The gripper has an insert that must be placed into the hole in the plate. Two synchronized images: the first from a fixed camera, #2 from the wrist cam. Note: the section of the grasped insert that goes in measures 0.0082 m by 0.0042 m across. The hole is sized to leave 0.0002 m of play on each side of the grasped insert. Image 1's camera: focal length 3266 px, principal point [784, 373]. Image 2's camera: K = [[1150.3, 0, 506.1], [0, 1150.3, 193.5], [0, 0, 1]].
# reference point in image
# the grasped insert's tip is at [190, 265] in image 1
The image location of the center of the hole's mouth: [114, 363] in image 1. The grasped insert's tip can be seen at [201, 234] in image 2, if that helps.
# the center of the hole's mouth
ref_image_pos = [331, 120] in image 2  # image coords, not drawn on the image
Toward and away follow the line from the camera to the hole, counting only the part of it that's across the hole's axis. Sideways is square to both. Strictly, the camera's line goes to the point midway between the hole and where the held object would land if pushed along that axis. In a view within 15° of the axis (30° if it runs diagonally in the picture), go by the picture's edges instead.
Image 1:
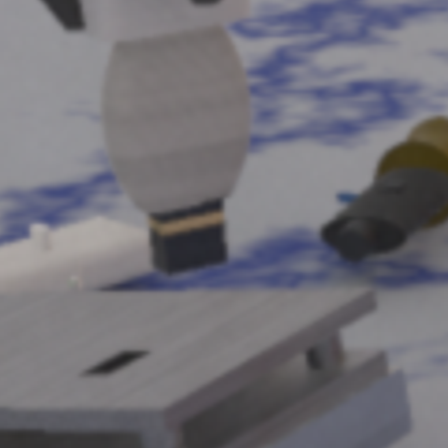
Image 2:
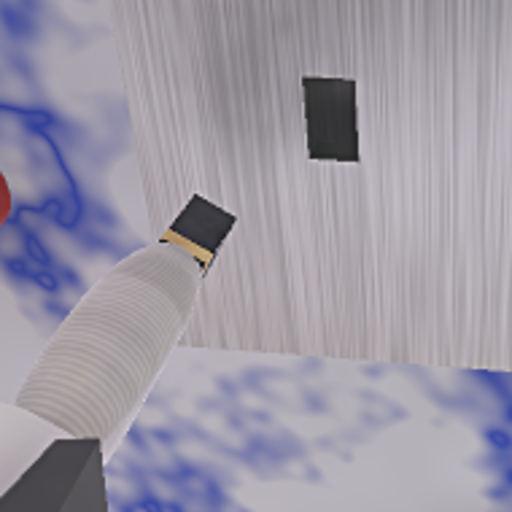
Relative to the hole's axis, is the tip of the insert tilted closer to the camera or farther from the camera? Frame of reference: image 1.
farther
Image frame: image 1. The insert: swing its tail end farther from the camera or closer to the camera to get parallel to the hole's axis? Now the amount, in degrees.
farther, 4°
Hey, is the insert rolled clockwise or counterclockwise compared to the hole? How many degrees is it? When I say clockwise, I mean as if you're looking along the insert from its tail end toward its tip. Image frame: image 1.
clockwise, 29°
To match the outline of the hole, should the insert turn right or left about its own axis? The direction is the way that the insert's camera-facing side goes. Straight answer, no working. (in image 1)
right
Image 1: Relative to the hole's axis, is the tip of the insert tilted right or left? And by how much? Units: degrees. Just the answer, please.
left, 6°
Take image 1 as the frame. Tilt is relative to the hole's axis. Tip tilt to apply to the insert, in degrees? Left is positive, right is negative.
-6°
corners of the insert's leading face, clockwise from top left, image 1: [154, 268], [212, 255], [226, 263], [168, 276]
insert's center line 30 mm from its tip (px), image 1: [168, 27]
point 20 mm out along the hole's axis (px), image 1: [81, 207]
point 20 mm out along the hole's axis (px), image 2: [278, 252]
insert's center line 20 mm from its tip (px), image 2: [87, 392]
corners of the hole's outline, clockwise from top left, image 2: [303, 78], [352, 81], [357, 160], [310, 157]
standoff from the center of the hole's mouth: 10.6 mm
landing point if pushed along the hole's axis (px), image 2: [234, 168]
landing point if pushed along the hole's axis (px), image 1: [207, 347]
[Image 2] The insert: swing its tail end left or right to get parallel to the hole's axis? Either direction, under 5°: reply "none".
right
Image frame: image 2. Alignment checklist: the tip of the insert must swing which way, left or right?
left
